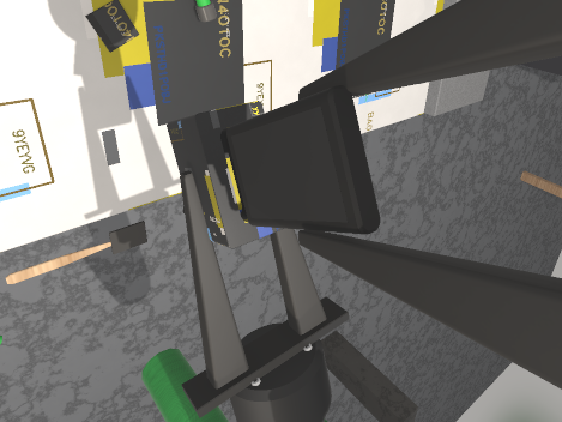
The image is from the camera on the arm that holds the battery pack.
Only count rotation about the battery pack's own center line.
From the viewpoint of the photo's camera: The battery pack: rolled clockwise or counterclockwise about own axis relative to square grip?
counterclockwise
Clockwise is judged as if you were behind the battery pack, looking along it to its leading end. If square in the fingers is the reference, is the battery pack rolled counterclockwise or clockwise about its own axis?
counterclockwise
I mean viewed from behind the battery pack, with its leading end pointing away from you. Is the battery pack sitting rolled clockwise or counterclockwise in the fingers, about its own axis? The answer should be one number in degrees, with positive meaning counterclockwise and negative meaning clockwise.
13
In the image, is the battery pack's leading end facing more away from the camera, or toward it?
away
